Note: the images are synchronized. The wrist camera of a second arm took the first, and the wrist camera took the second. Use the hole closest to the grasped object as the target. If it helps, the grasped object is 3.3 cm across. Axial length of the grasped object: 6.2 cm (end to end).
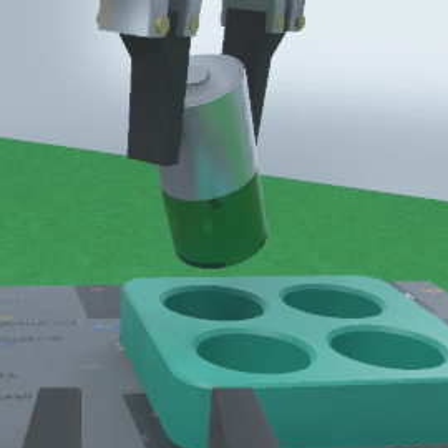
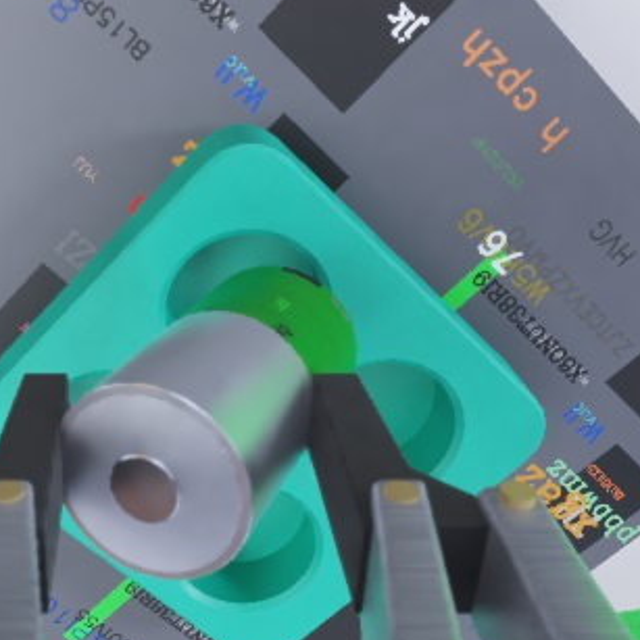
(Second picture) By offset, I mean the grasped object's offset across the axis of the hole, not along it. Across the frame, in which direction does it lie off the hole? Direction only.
right
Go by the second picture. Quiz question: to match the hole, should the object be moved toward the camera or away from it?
Away from it
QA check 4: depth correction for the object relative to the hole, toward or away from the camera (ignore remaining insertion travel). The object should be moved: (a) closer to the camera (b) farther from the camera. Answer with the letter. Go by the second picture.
b
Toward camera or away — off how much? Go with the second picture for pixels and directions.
1 mm toward the camera.
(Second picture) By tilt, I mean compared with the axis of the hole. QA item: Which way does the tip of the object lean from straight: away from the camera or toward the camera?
The tip leans 9° away from the camera.
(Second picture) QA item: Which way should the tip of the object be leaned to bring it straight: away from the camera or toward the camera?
The tip should be leaned 9° toward the camera.
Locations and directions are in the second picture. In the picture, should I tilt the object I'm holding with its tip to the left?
Yes
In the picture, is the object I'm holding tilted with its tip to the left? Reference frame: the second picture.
No
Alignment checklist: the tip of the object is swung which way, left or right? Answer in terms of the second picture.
right
